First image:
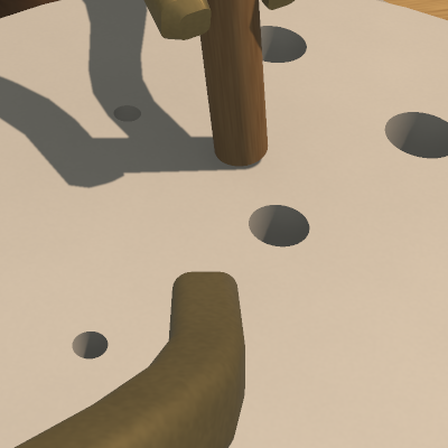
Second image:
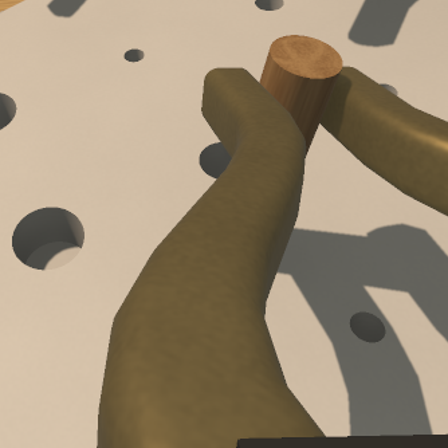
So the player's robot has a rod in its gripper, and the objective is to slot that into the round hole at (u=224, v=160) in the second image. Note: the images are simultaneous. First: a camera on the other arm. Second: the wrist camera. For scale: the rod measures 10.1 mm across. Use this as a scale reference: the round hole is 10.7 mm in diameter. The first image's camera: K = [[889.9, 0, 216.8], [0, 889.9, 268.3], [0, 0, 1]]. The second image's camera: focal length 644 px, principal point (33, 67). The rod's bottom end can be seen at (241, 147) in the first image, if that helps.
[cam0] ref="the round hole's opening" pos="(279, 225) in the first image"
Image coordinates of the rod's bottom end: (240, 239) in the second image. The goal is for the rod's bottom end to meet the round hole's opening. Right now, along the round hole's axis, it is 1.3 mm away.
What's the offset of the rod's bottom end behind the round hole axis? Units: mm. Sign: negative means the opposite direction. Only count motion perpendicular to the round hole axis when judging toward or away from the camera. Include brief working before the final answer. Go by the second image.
The second image: bottom at (240, 239), round hole at (224, 160)
The first image: bottom at (241, 147), round hole at (279, 225)
Let g be the gap along the axis, d the offset away from the second image's camera, and s the offset to the right in the second image
s ≈ 3.7 mm
In the second image it looks -14.5 mm out along the axis: 0.65 g + 0.76 d - 0.01 s = -14.5
In the first image it looks 13.3 mm out along the axis: 0.74 g - 0.65 d - 0.19 s = 13.3
Solving: g = 1.3 mm, d = -20.1 mm
So: -20.1
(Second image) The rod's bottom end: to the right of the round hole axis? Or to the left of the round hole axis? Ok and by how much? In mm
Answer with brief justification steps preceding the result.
Bottom at (240, 239), round hole at (224, 160)
Gap along the axis ≈ 1.3 mm
Pushed straight in, it lands at (240, 243)
Its miss has a component of 19.4 px to the right
Scale that way ≈ 5.21 px/mm
Offset = 19.4 / 5.21 = 3.7 mm
So: right, 3.7 mm
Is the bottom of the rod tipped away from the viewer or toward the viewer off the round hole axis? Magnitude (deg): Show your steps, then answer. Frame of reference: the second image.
Bottom at (240, 239)
30 mm back along its center line: (280, 126)
If it were straight, that would be at (247, 130)
The difference has a component of 8.1 px away from the viewer
At about 4.58 px/mm, that's 8.1 / 4.58 = 1.8 mm
Its rear end leans asin(1.8 / 30) = 3° that way, so its bottom points toward the viewer
So: toward, 3 deg
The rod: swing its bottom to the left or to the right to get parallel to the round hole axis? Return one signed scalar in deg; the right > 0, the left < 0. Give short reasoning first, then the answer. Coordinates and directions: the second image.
Bottom at (240, 239)
30 mm back along its center line: (280, 126)
If it were straight, that would be at (247, 130)
The difference has a component of 33.6 px to the right
At about 6.69 px/mm, that's 33.6 / 6.69 = 5.0 mm
Its rear end leans asin(5.0 / 30) = 10° that way, so its bottom points to the left
So: 10
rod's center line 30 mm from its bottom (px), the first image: (228, 10)
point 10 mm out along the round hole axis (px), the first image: (286, 181)
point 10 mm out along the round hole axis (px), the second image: (225, 128)
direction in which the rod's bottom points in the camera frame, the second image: [-0.01, 0.77, 0.64]
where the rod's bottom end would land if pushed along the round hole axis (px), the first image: (240, 152)
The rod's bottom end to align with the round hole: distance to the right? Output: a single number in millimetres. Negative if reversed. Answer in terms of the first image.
8.7
